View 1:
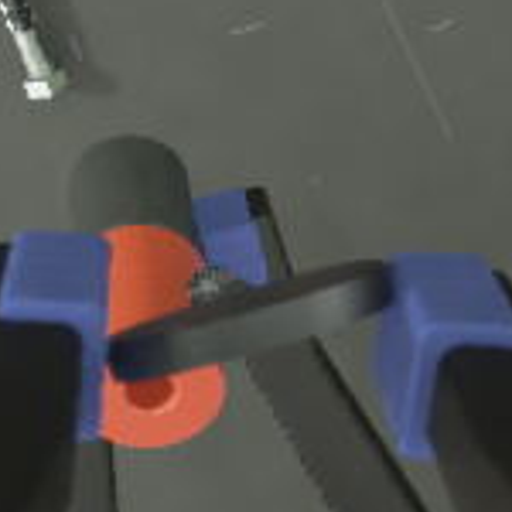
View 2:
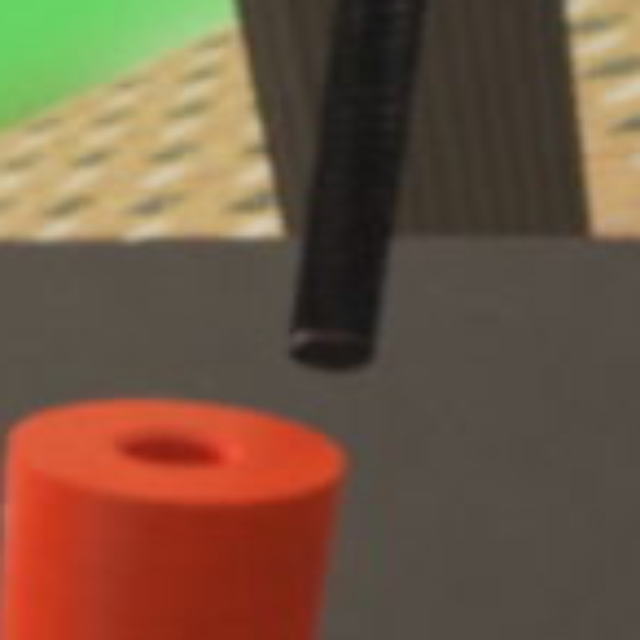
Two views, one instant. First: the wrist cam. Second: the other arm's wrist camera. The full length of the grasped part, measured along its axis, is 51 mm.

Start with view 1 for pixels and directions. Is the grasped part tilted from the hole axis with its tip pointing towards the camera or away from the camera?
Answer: Away

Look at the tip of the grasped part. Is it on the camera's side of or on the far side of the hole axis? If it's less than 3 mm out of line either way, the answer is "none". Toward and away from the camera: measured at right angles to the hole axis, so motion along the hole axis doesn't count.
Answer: Camera's side

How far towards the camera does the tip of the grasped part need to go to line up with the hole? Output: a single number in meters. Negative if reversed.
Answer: -0.0172
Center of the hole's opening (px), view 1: (150, 394)
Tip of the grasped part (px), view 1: (210, 290)
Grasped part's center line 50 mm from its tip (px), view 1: (257, 328)
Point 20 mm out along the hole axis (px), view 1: (162, 510)
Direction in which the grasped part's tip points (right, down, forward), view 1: [-0.01, -0.09, 1.00]
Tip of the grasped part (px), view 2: (330, 356)
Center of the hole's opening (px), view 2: (174, 447)
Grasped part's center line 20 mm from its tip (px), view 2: (372, 62)
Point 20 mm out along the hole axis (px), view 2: (214, 62)
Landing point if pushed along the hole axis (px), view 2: (326, 382)
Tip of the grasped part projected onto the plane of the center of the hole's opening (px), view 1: (209, 281)
